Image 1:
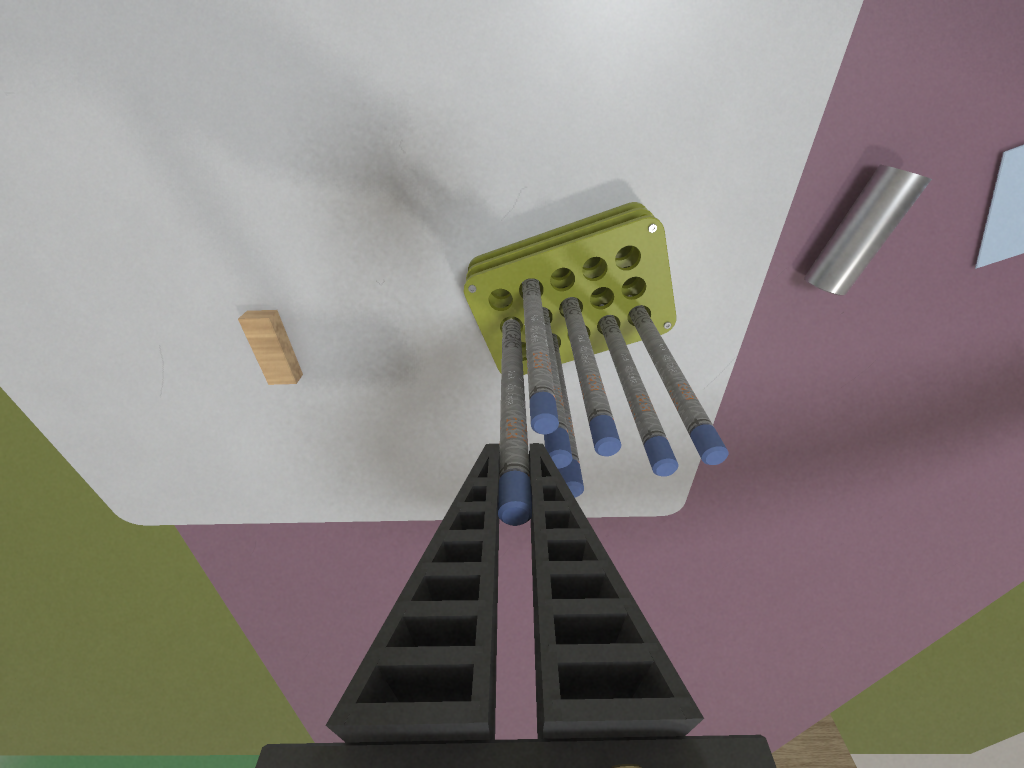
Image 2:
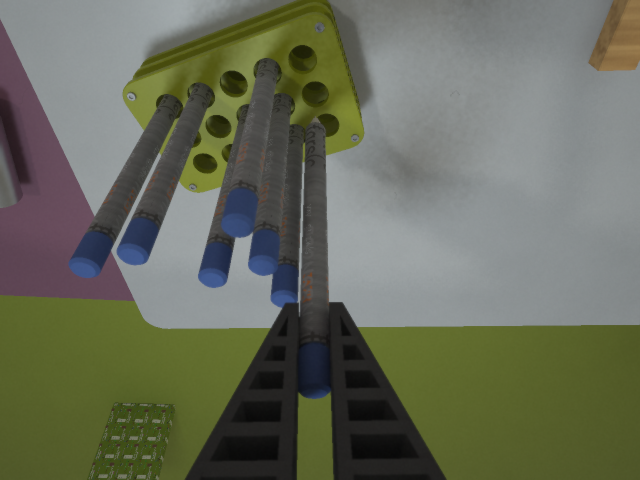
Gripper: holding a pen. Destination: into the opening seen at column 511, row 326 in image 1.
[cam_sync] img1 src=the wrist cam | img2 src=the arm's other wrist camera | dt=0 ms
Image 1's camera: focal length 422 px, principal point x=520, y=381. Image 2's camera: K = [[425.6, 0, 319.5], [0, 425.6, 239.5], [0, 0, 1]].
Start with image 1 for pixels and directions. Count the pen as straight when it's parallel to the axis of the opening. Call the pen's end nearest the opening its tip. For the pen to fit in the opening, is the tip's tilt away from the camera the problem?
Yes

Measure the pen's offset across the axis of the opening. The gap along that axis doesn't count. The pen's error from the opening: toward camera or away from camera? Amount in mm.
Toward camera, 7.8 mm.

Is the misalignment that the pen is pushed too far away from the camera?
No
